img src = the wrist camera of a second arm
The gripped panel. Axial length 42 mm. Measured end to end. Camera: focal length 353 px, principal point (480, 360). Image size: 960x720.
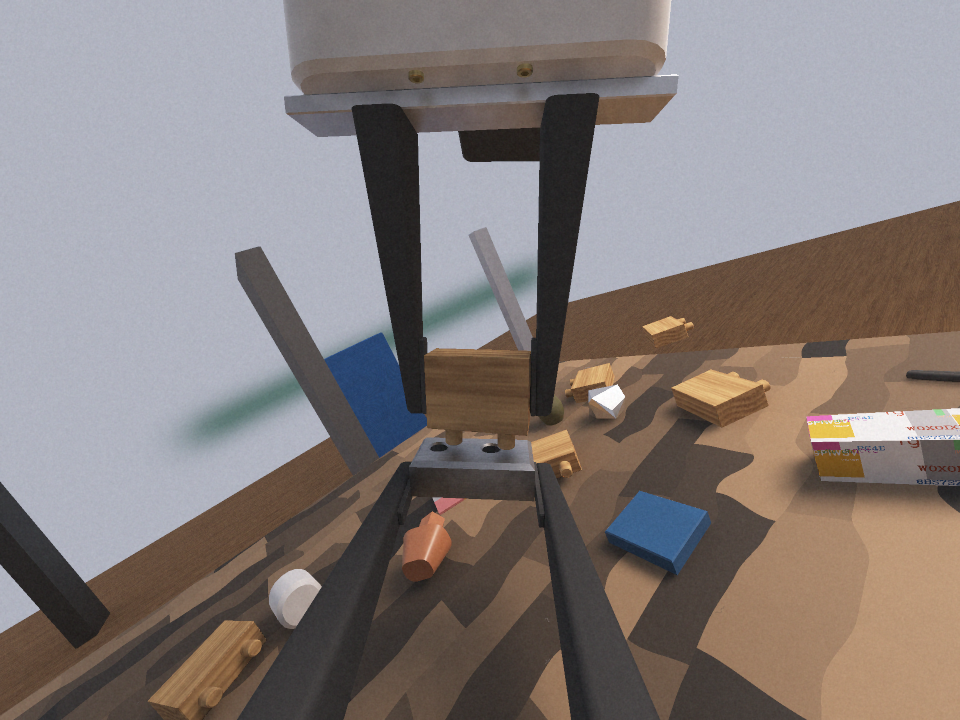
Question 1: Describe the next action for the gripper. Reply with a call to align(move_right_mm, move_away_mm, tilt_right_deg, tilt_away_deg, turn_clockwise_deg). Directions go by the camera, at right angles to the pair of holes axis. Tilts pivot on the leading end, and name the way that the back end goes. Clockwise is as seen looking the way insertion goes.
align(-6.8, 2.4, 0, 0, -7)
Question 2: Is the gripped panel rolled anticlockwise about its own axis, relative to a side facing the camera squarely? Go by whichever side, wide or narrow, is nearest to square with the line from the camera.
no
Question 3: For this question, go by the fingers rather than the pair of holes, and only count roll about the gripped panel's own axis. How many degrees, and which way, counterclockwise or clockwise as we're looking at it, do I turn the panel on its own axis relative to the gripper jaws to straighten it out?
6.7 degrees counterclockwise
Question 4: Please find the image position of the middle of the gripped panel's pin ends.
(479, 444)
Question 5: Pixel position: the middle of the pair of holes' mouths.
(464, 447)
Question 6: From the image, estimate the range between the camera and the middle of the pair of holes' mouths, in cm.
16.7 cm
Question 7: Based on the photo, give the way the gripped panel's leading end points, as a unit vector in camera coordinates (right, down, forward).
[0.01, 0.98, 0.22]
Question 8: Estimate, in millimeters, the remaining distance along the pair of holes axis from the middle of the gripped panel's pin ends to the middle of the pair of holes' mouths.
2.4 mm
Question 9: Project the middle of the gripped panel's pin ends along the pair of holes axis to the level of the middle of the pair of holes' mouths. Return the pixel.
(479, 449)
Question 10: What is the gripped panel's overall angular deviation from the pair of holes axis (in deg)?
0.0°
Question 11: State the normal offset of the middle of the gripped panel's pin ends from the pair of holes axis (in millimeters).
7.2 mm
